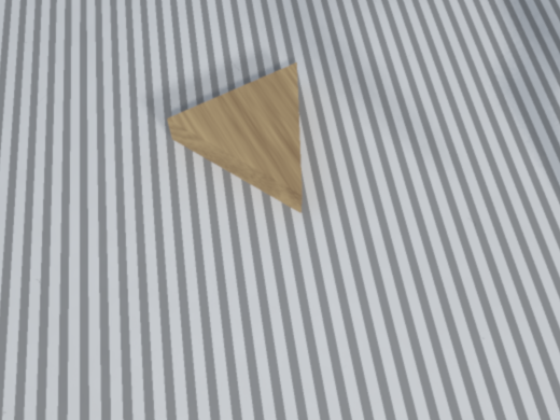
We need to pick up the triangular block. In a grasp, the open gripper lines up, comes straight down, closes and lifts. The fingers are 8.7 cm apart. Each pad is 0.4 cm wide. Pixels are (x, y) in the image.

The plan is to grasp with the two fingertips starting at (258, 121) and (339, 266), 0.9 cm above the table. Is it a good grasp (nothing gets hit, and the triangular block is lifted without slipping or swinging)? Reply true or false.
false
